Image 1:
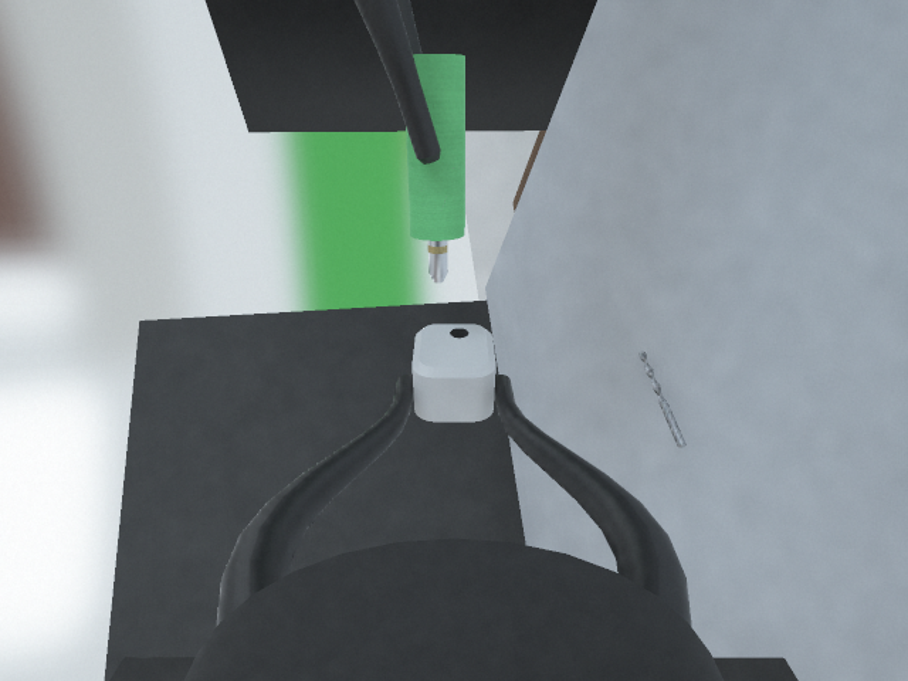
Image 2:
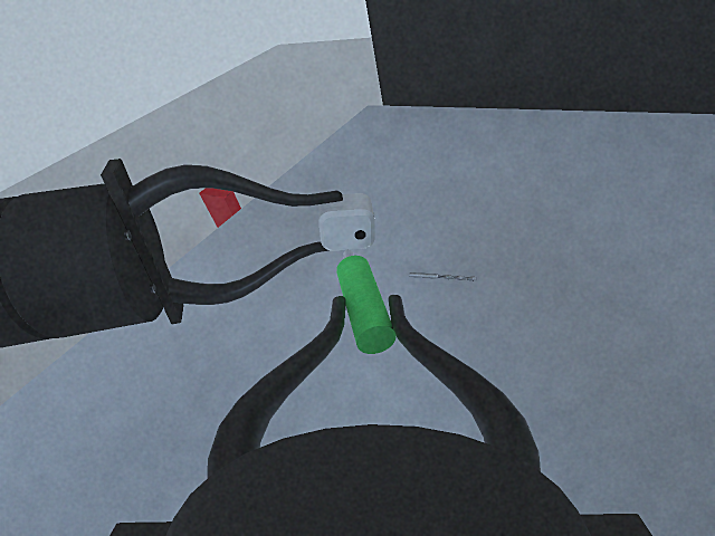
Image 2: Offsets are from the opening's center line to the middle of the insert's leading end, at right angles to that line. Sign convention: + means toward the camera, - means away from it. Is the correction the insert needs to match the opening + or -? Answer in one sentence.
The correction is -.

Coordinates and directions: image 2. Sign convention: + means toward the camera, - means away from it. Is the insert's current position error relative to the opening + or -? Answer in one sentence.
The error is +.

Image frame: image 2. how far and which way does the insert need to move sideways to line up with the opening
7.5 mm right

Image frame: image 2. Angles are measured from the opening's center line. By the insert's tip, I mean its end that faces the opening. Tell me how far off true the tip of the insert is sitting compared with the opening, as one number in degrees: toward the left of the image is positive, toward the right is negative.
8.3°

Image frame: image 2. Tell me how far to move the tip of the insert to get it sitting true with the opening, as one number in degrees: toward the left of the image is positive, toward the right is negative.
-8.3°
